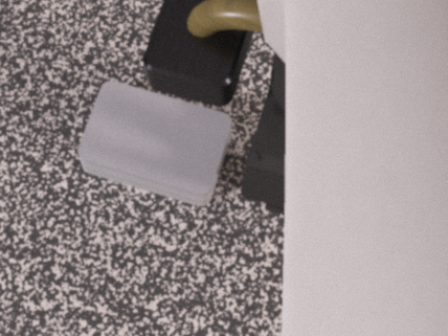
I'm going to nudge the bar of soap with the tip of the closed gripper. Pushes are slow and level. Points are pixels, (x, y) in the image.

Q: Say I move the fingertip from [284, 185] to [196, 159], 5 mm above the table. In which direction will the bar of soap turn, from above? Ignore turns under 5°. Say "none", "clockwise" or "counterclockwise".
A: none
